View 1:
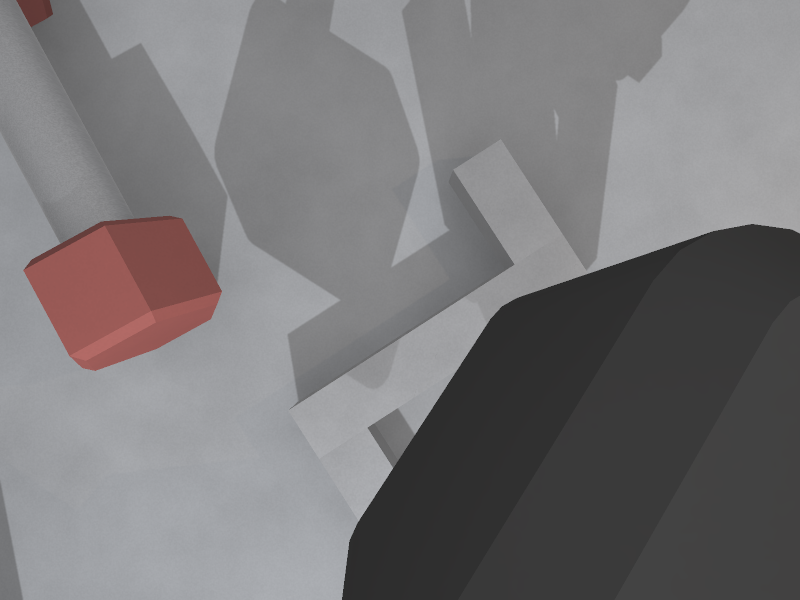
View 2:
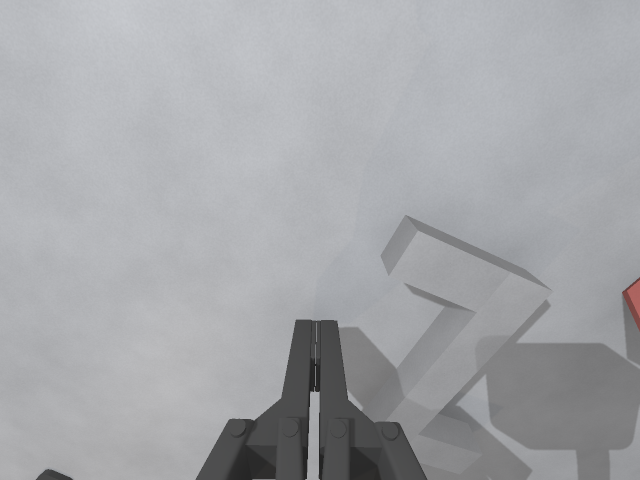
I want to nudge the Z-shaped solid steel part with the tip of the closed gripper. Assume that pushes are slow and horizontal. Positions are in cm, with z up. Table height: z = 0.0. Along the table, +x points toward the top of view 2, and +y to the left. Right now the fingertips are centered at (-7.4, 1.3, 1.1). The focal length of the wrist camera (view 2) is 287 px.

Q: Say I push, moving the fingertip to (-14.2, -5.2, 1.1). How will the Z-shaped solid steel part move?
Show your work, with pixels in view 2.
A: The push goes from (316, 337) to (436, 433).
In view 2, it goes mostly right.
The center of mass is at (437, 366). Projected to the push's height, it's at (438, 370).
The push's line passes below the center of mass.
Pushing right, below the center of mass, turns it counterclockwise.
Answer: It slides, and turns counterclockwise by about 30° (seen from above).

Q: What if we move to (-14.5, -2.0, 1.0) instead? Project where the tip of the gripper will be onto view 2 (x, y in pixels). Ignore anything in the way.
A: (376, 434)

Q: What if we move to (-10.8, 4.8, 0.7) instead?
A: (248, 382)

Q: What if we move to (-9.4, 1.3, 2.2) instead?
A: (315, 389)

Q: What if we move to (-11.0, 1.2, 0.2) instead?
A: (319, 376)
